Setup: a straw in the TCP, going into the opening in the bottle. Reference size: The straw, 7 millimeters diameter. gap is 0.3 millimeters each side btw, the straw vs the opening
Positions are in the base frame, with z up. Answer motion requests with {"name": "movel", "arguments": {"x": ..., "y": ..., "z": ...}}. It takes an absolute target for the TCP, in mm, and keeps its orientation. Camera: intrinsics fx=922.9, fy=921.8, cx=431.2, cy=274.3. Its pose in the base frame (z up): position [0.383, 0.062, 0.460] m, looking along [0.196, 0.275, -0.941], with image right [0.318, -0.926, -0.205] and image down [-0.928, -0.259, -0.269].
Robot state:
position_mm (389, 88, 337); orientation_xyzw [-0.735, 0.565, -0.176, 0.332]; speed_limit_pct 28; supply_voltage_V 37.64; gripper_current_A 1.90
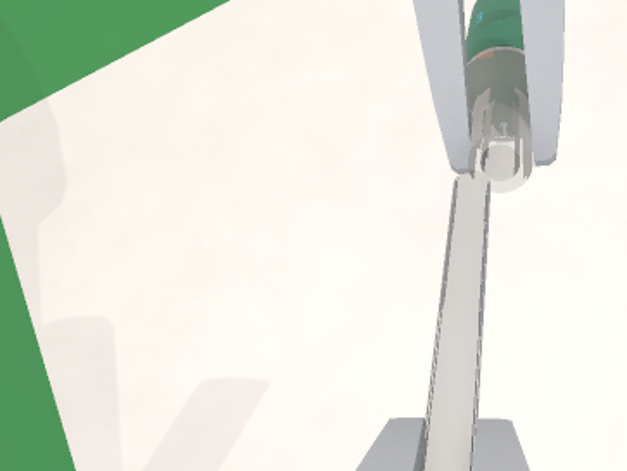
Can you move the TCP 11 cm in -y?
{"name": "movel", "arguments": {"x": 389, "y": -22, "z": 337}}
